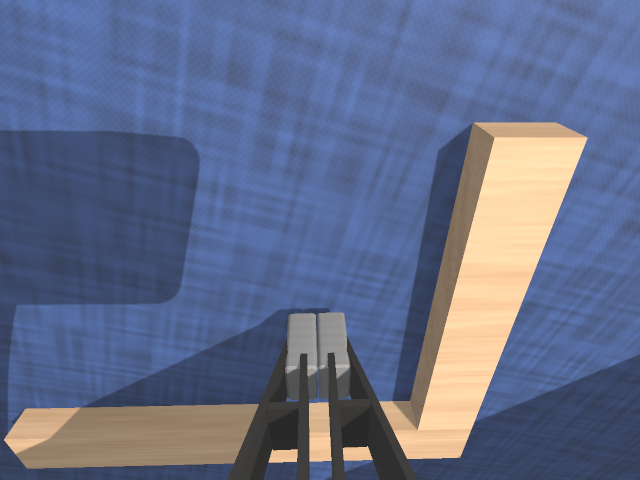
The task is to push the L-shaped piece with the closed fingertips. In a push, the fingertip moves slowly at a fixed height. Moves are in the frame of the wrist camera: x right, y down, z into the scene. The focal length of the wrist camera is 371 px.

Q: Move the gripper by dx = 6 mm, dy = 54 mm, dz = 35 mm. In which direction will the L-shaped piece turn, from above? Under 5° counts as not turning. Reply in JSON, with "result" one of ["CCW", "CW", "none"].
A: {"result": "none"}

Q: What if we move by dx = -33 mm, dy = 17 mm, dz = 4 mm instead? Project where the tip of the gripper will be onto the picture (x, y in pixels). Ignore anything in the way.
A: (201, 385)
